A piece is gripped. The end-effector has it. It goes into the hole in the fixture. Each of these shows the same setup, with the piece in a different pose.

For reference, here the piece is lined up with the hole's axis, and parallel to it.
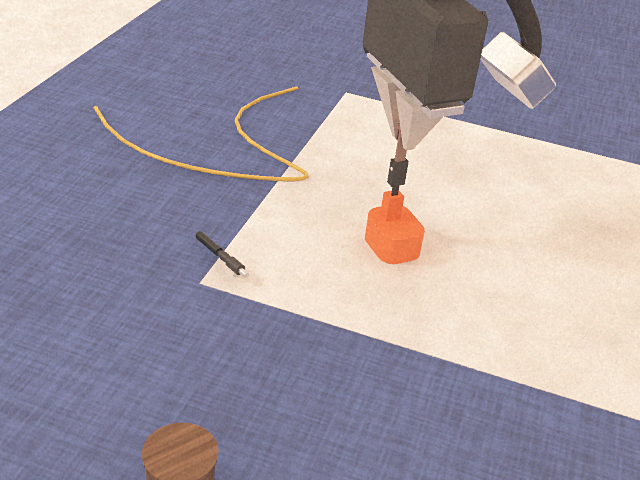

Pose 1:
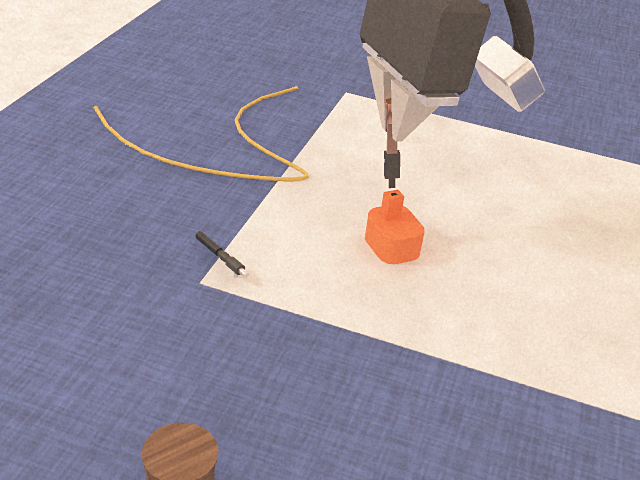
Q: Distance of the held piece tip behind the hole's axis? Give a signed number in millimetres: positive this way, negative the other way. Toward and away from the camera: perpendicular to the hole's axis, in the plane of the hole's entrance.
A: +4.5
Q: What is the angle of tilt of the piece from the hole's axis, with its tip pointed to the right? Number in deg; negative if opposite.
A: +7.5
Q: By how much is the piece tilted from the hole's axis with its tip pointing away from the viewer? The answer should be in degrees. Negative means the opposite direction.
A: -0.2
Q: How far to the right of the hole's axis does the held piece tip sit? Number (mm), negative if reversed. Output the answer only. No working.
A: -2.4
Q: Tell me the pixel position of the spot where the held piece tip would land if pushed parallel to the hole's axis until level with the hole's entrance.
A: (391, 190)

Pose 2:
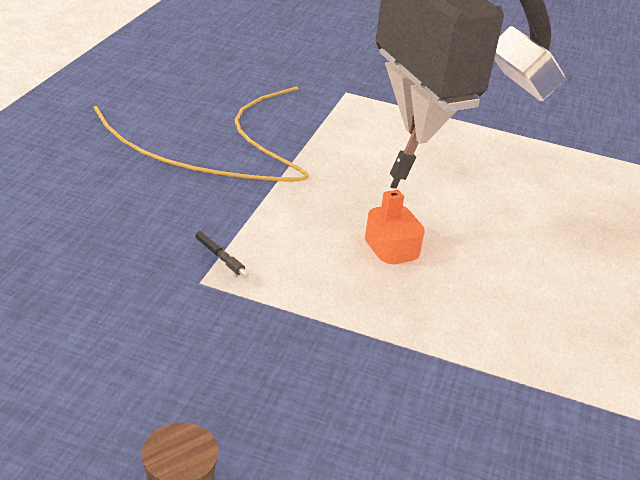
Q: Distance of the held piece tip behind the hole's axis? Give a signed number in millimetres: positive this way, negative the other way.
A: +6.5
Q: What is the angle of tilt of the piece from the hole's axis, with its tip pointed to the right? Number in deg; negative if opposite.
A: -14.1
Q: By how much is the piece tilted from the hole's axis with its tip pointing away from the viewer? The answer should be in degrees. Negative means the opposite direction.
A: -8.7
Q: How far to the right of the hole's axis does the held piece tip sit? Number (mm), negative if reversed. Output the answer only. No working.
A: -1.7
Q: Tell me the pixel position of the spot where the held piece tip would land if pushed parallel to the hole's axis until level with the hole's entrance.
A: (392, 188)

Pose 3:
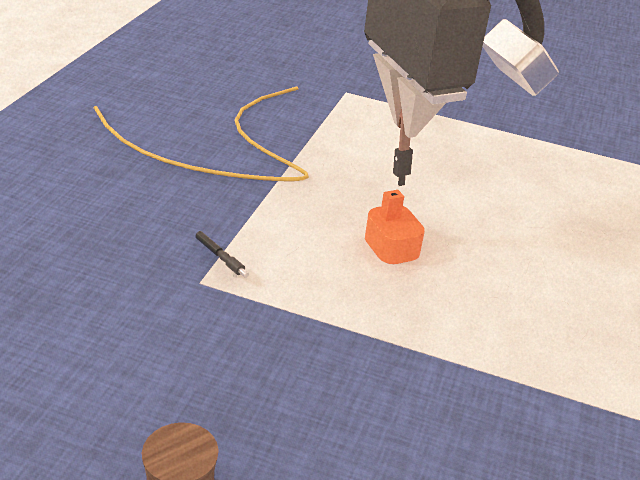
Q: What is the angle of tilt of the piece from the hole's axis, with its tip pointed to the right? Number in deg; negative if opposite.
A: +4.0
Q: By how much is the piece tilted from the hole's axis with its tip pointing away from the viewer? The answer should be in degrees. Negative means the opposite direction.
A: -2.3
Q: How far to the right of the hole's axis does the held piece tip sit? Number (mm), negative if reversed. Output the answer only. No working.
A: +3.6
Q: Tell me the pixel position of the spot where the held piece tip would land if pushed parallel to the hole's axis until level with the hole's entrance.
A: (399, 194)

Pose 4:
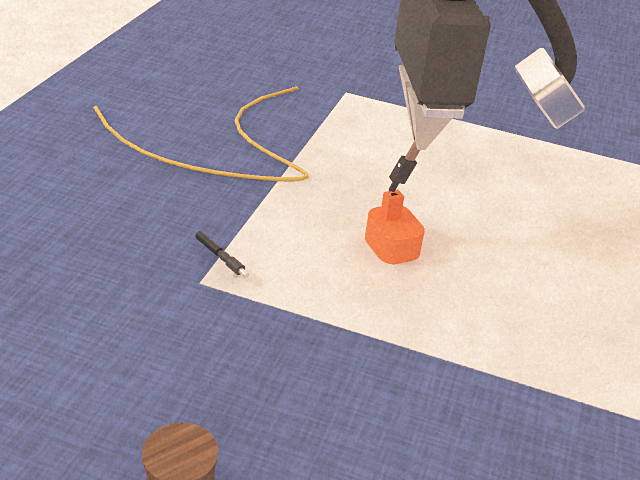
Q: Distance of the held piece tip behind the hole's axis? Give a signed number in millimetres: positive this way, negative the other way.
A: +0.8
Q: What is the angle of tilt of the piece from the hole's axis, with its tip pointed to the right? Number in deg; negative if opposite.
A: -18.9
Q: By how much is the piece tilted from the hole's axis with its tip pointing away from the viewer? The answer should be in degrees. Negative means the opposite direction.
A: -4.0
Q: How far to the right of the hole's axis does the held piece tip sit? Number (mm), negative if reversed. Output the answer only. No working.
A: -2.7
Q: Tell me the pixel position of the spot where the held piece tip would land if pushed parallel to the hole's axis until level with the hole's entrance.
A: (390, 193)

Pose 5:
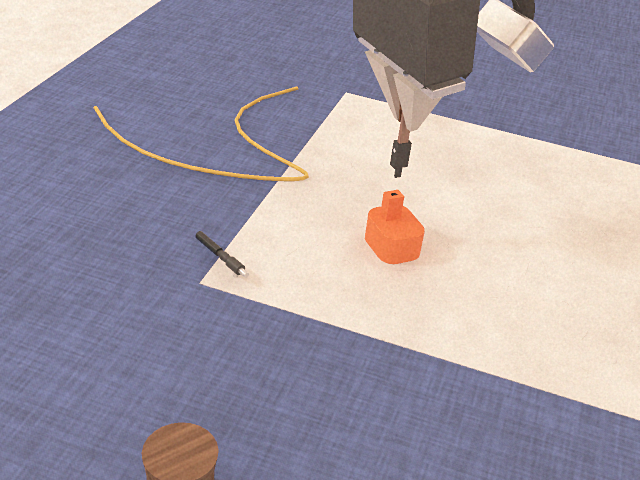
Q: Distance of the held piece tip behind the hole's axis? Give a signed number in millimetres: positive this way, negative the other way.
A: -0.1
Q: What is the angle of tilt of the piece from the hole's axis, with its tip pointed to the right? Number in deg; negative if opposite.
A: 0.0
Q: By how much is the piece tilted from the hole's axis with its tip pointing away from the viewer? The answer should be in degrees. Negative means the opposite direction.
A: 0.0
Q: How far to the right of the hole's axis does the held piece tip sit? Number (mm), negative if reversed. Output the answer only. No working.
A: -0.1
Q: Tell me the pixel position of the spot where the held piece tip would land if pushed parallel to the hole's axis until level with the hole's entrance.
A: (393, 194)

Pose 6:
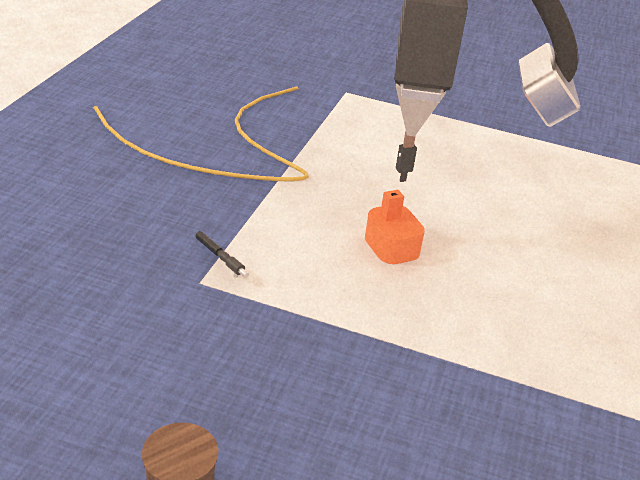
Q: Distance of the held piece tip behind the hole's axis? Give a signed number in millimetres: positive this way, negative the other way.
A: +2.4
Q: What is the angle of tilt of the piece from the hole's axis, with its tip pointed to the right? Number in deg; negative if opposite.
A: 0.0
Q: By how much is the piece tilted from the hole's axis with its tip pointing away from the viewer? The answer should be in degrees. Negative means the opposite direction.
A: 0.0
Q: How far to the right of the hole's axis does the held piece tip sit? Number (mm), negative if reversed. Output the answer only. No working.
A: +4.1
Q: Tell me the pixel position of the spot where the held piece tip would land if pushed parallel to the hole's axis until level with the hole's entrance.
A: (400, 193)

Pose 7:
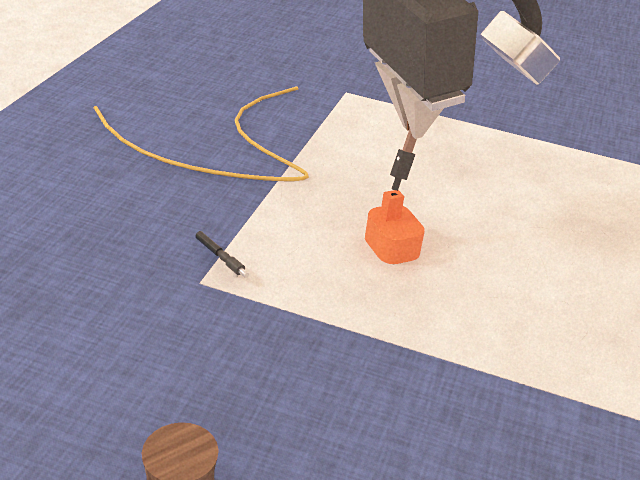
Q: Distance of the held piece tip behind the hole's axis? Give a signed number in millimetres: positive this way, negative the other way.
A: -1.3
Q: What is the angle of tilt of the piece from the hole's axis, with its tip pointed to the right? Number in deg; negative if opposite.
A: -9.2
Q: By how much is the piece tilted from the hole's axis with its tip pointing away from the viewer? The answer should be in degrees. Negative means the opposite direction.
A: -24.3
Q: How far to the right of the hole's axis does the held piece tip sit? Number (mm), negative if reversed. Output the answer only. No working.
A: -0.5
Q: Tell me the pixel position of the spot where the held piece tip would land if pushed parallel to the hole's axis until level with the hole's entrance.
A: (393, 195)
